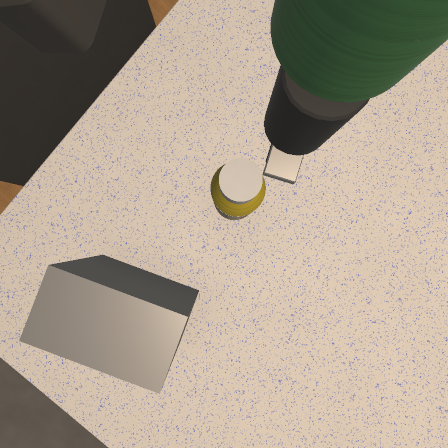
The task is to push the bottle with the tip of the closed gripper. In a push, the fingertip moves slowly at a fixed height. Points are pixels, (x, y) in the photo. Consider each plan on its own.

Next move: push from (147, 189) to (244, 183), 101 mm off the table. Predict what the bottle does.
It starts to tip over.

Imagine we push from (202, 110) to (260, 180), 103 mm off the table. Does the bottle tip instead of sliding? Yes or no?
Yes
